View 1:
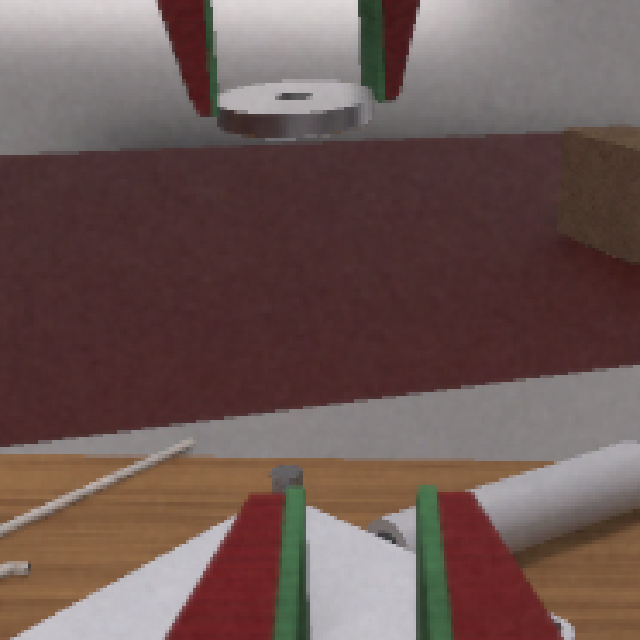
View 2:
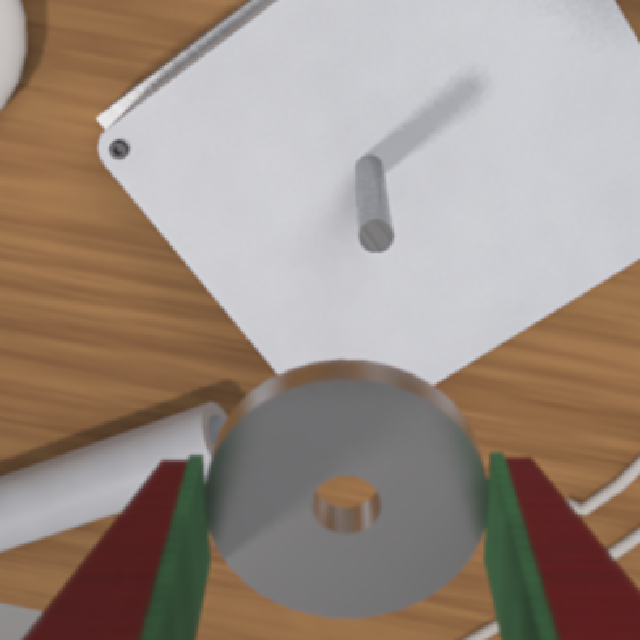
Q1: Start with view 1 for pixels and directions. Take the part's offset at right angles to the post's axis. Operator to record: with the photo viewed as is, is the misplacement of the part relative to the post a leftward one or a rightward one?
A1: Rightward

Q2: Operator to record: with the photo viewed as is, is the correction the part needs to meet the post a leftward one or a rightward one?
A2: Leftward

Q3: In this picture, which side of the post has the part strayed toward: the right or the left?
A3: It has strayed toward the right.

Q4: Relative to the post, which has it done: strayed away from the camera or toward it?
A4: away

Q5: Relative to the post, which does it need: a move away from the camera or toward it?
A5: toward

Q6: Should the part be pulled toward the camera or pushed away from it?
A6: pulled
